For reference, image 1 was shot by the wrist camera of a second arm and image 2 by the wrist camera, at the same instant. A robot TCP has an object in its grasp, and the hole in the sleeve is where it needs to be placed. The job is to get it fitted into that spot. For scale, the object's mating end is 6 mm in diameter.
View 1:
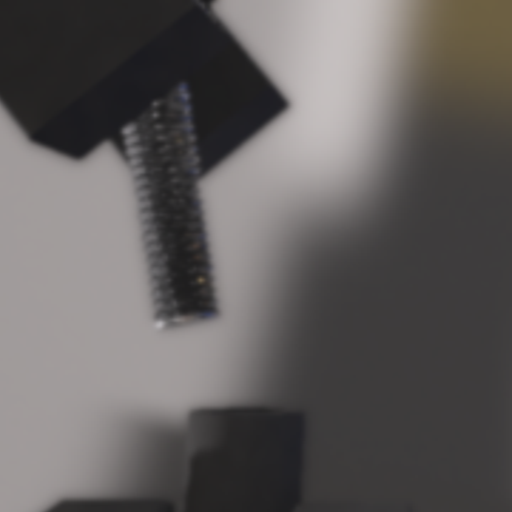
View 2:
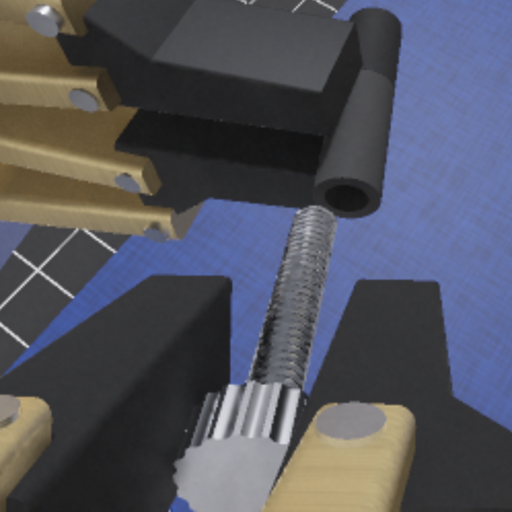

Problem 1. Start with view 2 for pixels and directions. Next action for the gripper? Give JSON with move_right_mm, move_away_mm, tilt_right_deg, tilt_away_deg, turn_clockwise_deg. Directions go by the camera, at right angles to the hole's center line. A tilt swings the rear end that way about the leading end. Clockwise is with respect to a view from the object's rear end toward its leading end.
{"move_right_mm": 3.6, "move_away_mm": 4.0, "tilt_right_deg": 2, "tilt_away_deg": 13, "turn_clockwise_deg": 0}
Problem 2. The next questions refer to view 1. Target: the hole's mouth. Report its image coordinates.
[247, 409]
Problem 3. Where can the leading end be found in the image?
[189, 323]
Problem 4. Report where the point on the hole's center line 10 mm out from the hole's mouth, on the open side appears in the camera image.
[254, 290]
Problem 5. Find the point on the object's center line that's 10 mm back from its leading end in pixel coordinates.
[170, 208]
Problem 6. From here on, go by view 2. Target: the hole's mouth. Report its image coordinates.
[346, 198]
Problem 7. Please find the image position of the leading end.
[315, 221]
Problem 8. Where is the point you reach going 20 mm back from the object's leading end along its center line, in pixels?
[283, 351]
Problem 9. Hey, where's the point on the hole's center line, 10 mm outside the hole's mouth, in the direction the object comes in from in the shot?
[336, 261]
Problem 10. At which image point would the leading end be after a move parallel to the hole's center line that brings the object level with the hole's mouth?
[324, 178]
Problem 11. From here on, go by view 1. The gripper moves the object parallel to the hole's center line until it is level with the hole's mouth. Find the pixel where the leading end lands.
[183, 410]
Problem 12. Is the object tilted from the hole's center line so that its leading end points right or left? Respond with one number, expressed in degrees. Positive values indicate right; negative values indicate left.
13
